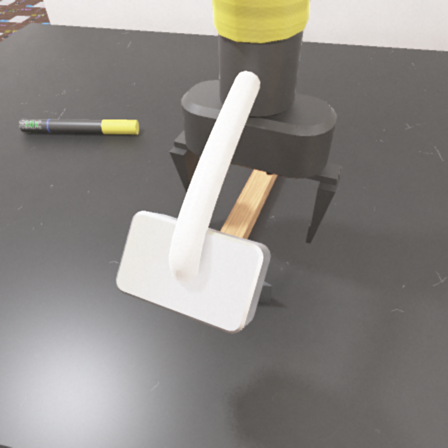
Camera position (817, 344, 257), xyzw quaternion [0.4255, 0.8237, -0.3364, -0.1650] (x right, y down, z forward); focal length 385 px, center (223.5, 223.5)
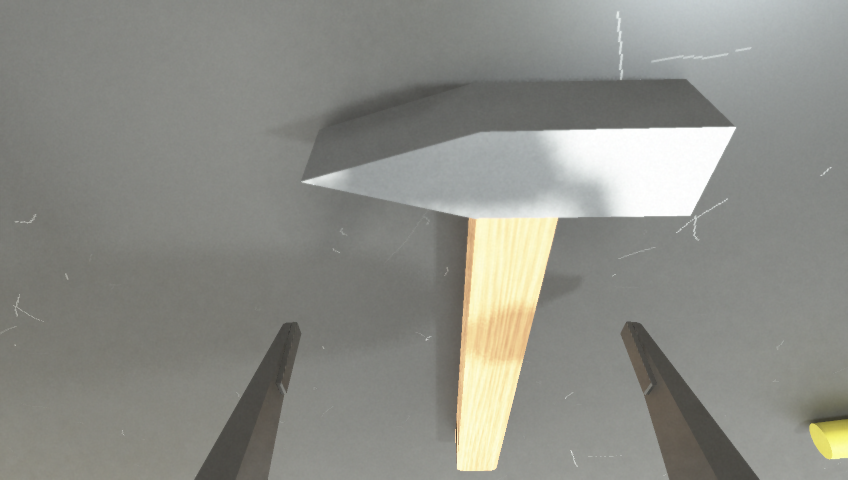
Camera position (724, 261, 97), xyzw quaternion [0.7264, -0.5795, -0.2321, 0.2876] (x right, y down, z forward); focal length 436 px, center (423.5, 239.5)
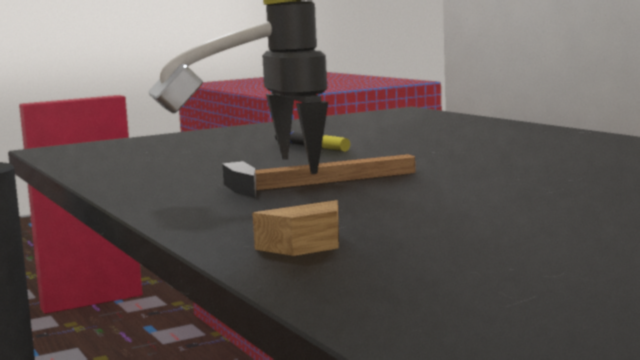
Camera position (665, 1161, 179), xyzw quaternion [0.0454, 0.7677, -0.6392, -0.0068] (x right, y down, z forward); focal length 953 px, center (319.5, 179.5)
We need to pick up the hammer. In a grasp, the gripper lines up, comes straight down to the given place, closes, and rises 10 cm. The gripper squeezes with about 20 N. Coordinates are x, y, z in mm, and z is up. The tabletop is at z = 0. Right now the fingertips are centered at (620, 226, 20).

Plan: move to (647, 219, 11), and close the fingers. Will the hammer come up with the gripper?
Yes

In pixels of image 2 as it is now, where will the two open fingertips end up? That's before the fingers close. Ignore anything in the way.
(335, 248) and (685, 247)

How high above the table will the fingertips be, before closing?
11 mm
